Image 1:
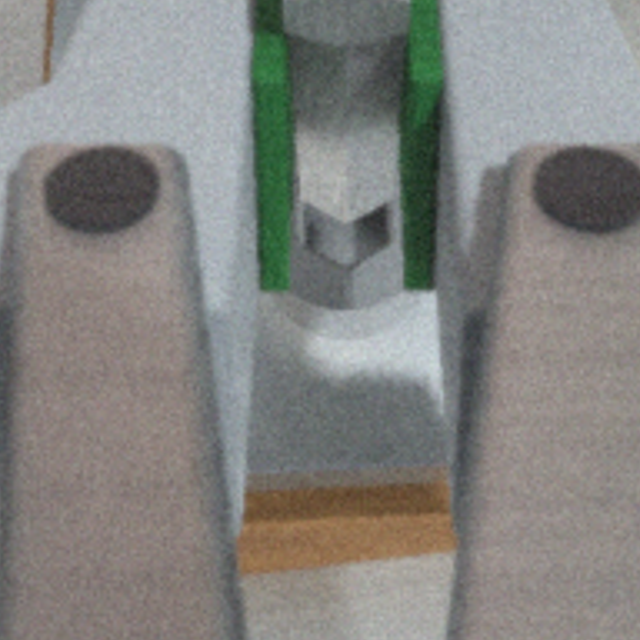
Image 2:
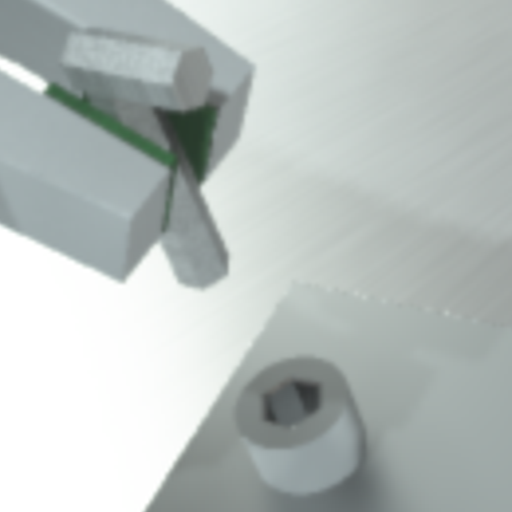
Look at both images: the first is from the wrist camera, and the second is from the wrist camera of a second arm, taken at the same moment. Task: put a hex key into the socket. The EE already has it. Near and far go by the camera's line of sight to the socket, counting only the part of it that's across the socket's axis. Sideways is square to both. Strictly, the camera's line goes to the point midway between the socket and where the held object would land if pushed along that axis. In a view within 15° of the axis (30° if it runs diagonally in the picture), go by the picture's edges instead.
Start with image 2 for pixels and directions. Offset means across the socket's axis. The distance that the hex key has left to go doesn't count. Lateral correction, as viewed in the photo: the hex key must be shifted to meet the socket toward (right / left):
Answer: Right

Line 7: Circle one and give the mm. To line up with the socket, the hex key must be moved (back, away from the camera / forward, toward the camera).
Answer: Forward, toward the camera, 3 mm
